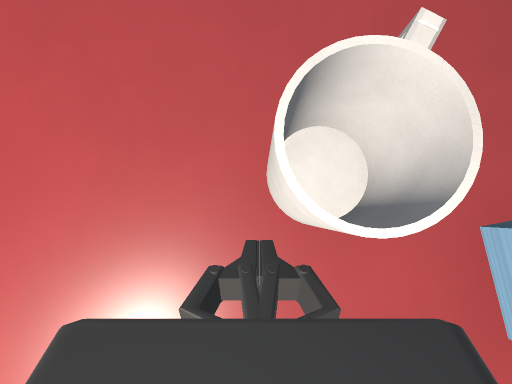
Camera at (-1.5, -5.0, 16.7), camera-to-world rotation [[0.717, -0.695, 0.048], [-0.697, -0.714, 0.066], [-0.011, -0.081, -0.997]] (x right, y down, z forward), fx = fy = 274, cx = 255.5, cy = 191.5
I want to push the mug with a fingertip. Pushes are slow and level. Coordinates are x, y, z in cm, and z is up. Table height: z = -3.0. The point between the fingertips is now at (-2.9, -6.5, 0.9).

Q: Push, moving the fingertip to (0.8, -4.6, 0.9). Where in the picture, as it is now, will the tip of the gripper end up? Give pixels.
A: (283, 182)

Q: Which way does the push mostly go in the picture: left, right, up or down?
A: up

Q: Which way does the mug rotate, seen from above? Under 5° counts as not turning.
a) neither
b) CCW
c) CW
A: c

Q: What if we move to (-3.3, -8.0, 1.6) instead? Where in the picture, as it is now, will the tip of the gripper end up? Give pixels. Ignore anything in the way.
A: (274, 277)

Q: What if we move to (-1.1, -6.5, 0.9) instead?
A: (282, 228)

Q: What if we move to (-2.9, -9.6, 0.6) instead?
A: (297, 290)
